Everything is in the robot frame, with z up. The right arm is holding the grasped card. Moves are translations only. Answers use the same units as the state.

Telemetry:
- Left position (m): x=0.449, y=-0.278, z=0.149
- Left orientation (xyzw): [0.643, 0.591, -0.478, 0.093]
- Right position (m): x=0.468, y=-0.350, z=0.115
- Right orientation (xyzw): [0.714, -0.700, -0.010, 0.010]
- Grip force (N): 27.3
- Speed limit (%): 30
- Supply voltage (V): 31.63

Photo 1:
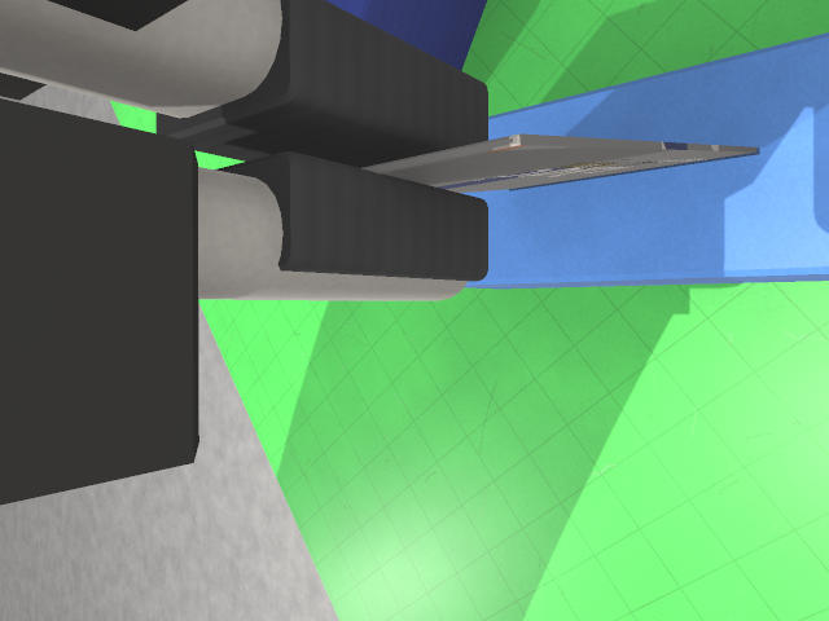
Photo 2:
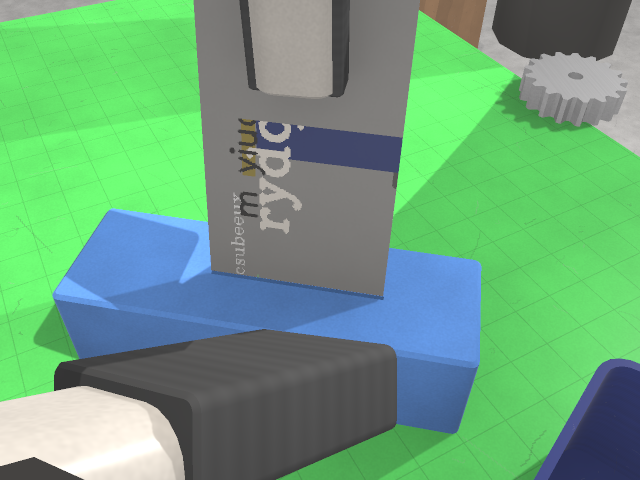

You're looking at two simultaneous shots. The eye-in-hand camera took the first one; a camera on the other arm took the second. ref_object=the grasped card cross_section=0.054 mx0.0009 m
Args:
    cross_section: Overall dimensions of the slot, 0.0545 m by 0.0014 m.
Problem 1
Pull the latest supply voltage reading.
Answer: 31.63 V

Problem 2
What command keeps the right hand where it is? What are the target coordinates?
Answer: x=0.468, y=-0.350, z=0.115

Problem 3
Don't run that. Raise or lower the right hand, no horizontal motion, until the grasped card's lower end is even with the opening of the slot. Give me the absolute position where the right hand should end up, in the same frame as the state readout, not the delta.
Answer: x=0.468, y=-0.350, z=0.114
